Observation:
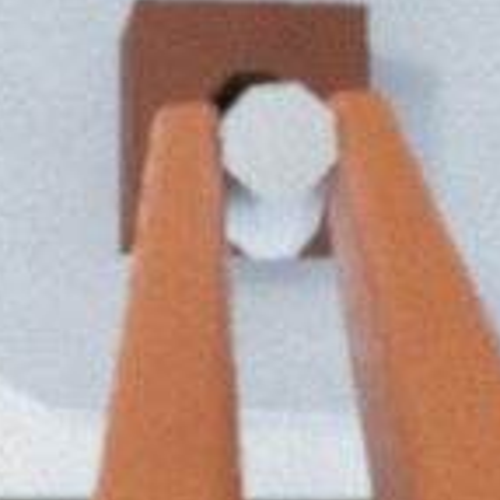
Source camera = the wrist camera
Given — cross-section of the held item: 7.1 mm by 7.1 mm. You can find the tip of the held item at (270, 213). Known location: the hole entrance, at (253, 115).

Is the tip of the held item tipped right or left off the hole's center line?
right
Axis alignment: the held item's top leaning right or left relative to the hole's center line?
left
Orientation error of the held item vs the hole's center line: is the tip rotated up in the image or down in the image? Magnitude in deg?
0 degrees
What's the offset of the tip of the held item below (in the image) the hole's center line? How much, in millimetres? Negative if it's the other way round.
9.4
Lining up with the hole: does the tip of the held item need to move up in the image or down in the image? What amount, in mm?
up, 9.4 mm
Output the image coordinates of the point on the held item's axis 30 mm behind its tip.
(278, 142)
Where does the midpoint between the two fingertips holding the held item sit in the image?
(275, 174)
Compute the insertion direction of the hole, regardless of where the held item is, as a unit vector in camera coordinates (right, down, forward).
[-0.08, 0.13, 0.99]
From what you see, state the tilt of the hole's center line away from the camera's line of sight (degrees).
14 degrees
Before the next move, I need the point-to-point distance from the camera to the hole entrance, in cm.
16.8 cm
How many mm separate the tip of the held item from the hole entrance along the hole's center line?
Unclear when looking along the axis: probably 0 to 13 mm. A side view would help.
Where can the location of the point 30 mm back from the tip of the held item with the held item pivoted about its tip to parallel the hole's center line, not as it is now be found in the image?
(345, 143)
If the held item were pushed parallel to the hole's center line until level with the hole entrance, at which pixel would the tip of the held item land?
(256, 226)
